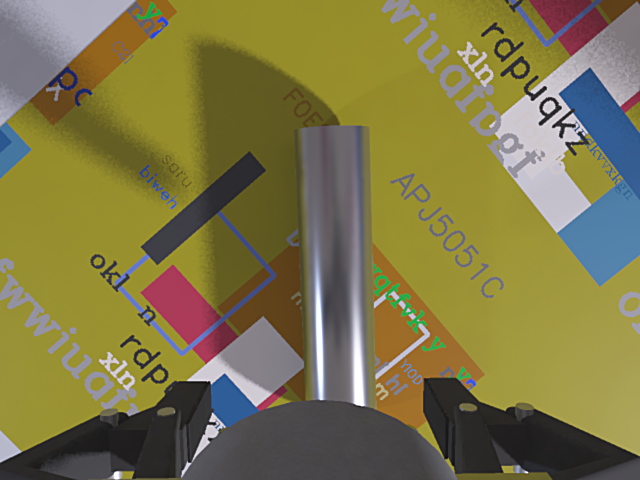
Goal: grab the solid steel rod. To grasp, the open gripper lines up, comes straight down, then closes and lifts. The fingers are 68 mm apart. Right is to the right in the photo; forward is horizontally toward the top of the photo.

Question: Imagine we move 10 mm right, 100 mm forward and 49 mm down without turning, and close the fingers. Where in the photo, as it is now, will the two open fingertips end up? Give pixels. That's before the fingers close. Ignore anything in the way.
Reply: (255, 98) and (429, 97)

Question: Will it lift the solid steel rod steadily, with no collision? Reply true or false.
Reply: false

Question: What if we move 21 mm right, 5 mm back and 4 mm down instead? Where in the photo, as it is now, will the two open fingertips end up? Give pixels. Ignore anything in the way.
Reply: (279, 406) and (483, 403)

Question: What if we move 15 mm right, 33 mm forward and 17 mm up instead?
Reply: (249, 310) and (492, 307)
